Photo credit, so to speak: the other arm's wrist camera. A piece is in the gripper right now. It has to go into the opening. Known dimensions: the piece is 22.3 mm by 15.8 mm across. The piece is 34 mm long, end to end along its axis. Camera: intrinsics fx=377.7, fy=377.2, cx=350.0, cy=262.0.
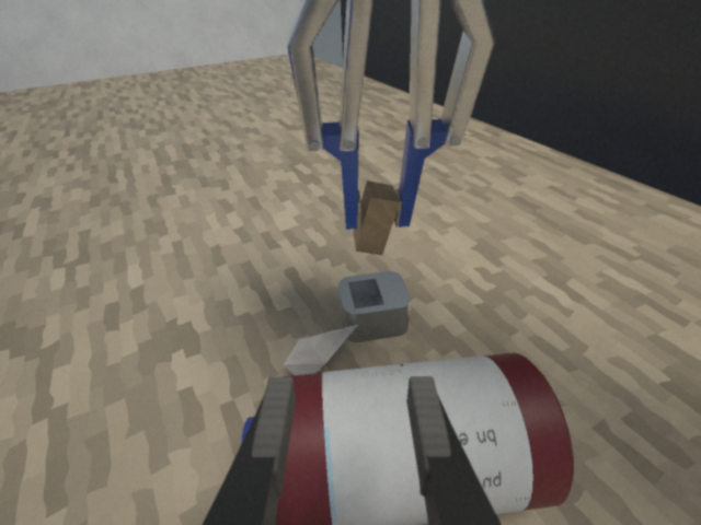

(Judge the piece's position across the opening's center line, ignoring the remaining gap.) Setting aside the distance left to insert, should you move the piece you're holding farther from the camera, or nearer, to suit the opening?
Farther
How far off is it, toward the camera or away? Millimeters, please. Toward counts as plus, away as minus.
+4 mm
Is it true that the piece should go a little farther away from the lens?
Yes
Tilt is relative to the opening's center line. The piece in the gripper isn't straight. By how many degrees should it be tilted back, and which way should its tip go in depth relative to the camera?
5°, tip away from the camera
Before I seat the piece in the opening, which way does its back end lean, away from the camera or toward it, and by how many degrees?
Away from the camera, by 5 degrees.
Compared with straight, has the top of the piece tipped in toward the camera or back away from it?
It has tipped 5 degrees back away from the camera.
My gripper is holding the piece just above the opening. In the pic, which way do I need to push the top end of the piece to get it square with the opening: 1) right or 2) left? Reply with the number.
2
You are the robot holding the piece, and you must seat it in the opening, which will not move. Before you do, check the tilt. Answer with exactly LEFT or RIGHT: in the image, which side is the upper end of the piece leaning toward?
RIGHT
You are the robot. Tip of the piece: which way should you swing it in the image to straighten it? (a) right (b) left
a
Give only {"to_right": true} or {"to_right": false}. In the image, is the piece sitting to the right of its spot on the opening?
{"to_right": true}
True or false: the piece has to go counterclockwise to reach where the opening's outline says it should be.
True.
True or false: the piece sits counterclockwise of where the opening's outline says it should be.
False.
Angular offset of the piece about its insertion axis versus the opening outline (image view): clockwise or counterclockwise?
clockwise
